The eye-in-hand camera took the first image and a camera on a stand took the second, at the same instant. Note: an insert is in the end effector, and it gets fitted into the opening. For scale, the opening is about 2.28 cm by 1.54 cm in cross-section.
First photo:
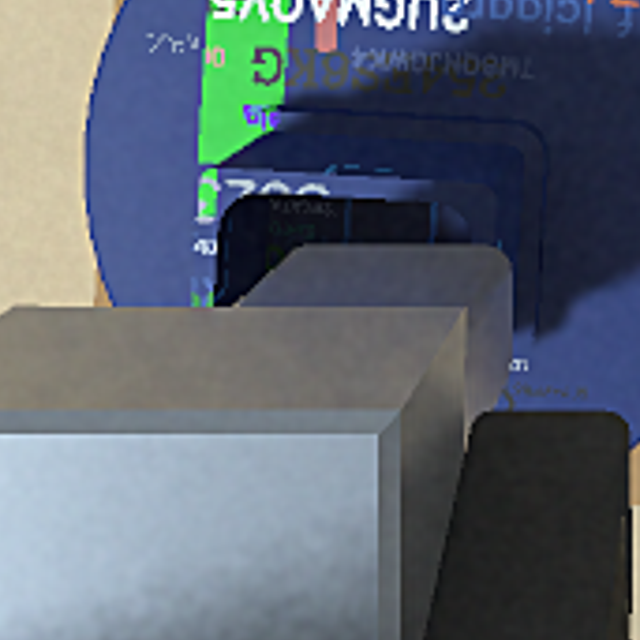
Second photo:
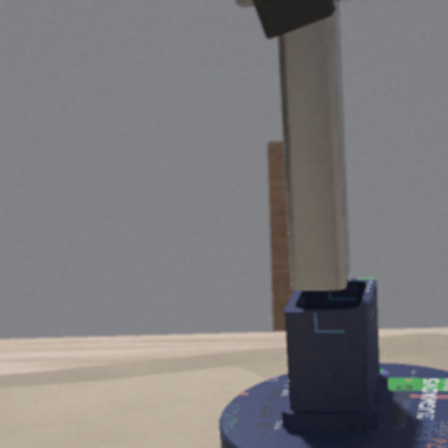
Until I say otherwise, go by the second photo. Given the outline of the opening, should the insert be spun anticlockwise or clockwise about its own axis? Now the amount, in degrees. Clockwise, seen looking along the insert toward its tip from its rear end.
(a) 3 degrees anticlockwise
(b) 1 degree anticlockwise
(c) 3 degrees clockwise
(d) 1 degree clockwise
c

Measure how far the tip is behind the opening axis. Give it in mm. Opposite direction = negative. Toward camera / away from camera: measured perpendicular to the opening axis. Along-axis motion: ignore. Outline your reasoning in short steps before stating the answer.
The second photo: tip at [321, 277], opening at [331, 294]
The first photo: tip at [396, 318], opening at [341, 284]
Let g be the gap along the axis, d the offset away from the second photo's camera, and s the offset to the right in the second photo
s ≈ -2.3 mm
In the second photo it looks 4.1 mm out along the axis: 0.95 g + 0.3 d = 4.1
In the first photo it looks 5.5 mm across the axis (right is positive): -0.68 d - 0.73 s = 5.5
Solving: g = 6.1 mm, d = -5.6 mm
Final answer: -5.6

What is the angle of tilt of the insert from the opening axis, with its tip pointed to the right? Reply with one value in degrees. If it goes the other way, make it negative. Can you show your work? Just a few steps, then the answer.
Tip at [321, 277]
50 mm back along its center line: [310, 63]
If it were straight, that would be at [310, 63]
The difference has a component of 0.0 px to the right
At about 4.51 px/mm, that's 0.0 / 4.51 = 0.0 mm
Its rear end leans asin(0.0 / 50) = 0° that way
Final answer: 0

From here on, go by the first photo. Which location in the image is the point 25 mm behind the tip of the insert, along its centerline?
[348, 385]

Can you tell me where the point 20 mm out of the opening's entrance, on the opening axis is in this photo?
[299, 331]

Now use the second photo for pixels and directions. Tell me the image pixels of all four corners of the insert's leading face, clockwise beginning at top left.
[298, 266], [350, 264], [345, 289], [290, 291]

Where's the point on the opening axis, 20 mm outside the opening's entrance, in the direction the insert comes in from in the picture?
[328, 213]

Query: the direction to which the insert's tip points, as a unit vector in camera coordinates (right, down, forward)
[0.08, 0.94, 0.32]

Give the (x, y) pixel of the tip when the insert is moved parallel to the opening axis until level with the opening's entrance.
[322, 302]

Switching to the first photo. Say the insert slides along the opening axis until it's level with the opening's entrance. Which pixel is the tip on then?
[407, 304]
